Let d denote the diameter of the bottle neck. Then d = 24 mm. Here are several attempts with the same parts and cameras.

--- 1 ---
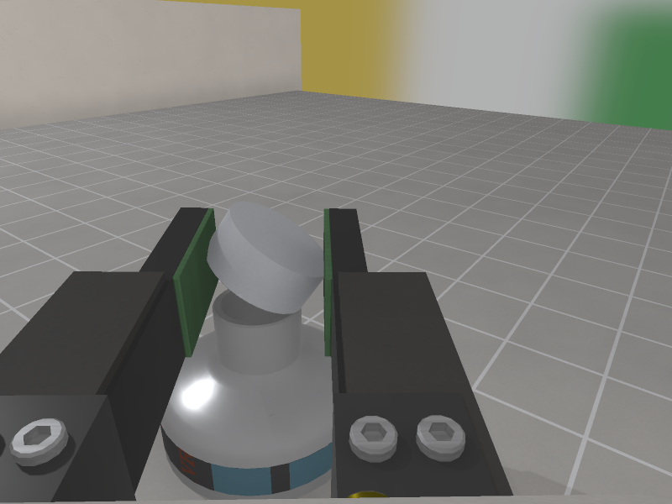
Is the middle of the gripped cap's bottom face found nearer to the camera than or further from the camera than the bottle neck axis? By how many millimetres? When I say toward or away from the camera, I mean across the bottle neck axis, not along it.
0.2 mm further

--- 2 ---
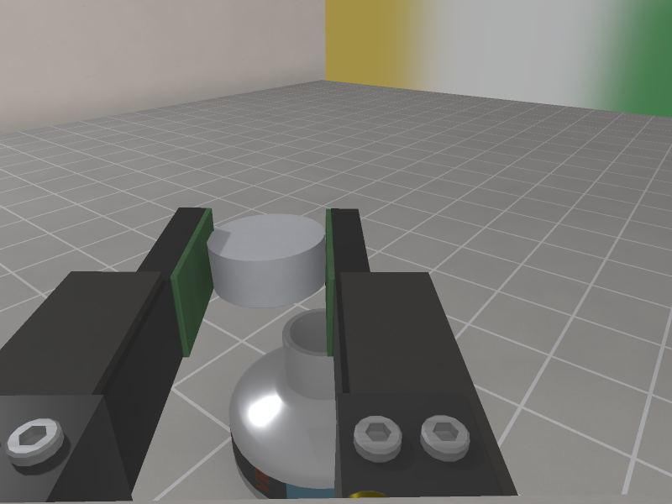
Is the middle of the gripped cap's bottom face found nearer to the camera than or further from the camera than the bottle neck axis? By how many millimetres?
1.3 mm nearer

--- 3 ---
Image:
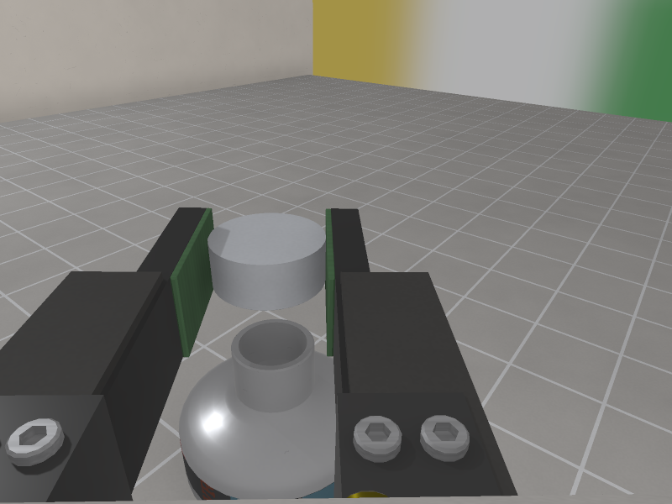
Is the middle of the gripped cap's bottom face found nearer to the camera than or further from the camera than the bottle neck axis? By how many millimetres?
0.0 mm

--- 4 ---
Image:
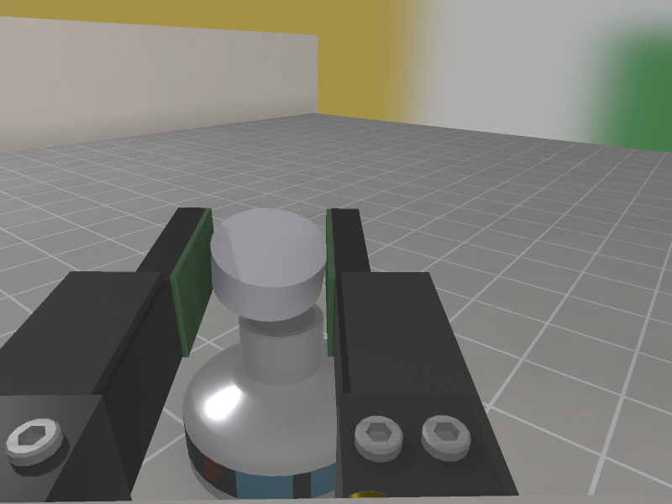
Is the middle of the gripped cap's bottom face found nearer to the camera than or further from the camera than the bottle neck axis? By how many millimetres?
0.1 mm nearer

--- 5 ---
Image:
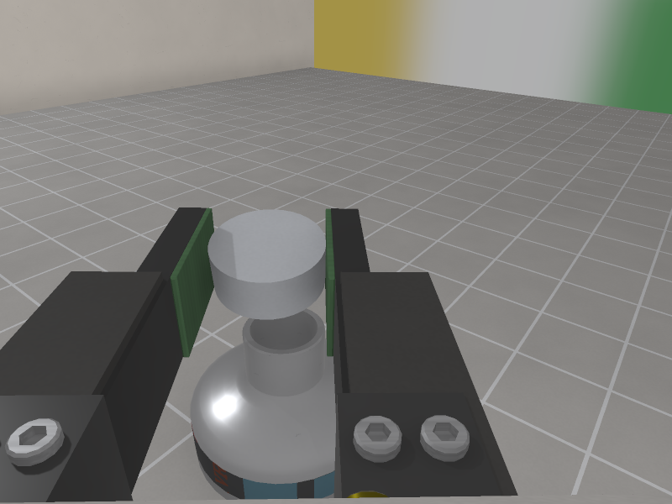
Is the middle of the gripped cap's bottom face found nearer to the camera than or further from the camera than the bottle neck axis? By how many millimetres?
0.7 mm nearer

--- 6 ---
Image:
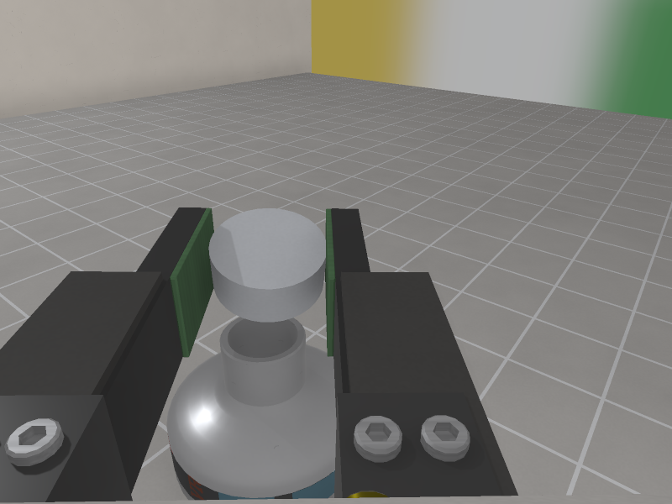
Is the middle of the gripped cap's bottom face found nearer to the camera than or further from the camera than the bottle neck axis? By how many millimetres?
3.8 mm further

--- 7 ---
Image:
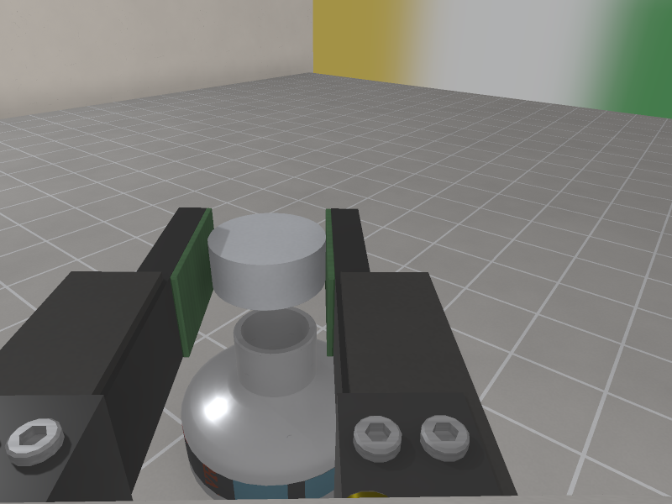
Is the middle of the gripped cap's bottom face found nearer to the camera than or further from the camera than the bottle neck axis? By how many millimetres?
2.0 mm nearer

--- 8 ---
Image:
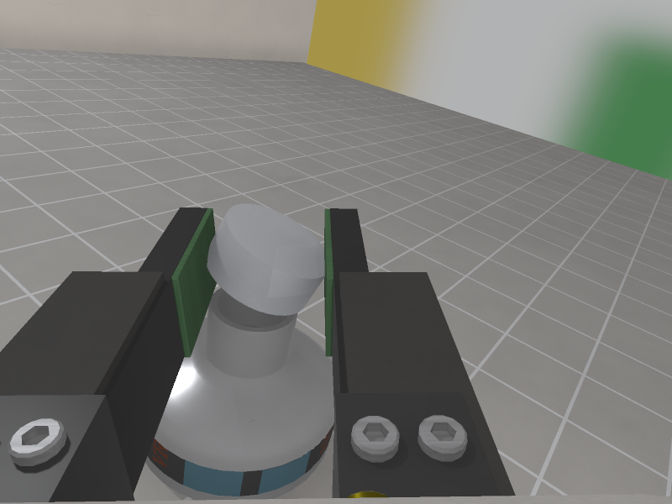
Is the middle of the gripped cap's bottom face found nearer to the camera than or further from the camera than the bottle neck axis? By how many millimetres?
2.1 mm further
